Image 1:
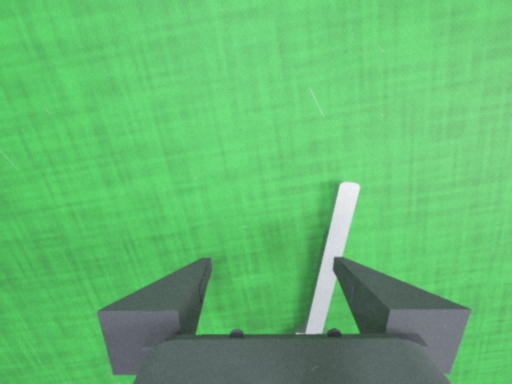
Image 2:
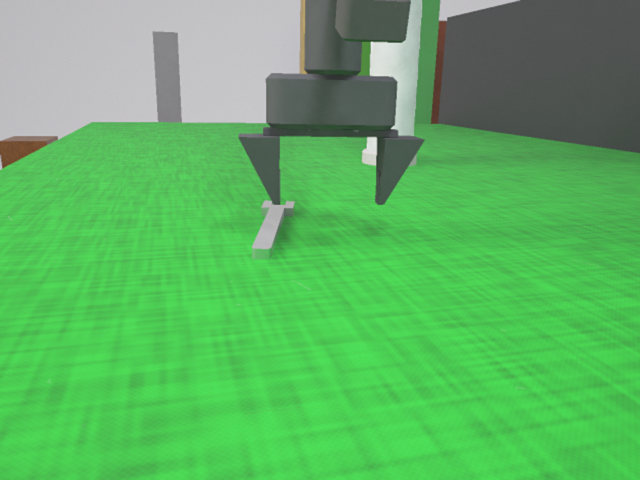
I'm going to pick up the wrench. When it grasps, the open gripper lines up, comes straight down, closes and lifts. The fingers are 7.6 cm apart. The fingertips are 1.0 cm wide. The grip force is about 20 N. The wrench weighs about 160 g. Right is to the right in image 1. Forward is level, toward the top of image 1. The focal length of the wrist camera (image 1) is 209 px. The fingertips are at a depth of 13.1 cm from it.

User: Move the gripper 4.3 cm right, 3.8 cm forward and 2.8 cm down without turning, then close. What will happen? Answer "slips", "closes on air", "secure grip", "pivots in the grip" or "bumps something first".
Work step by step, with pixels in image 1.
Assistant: Open fingertips: (277, 193) and (385, 192)
Their height above the table: 0.2 cm
Way in: clear.
The fingers overlap it by 0.6 cm from their tips.
Width at the pads: 1.4 cm
Once gripped, the pads press on it head-on.
Weight: about 160 g
Center of mass: (322, 288), 8.0 cm horizontally from the middle of where it's gripped
The pads can hold that.
Answer: secure grip

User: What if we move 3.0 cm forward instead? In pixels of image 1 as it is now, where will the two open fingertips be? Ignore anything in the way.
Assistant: (208, 219) and (338, 218)
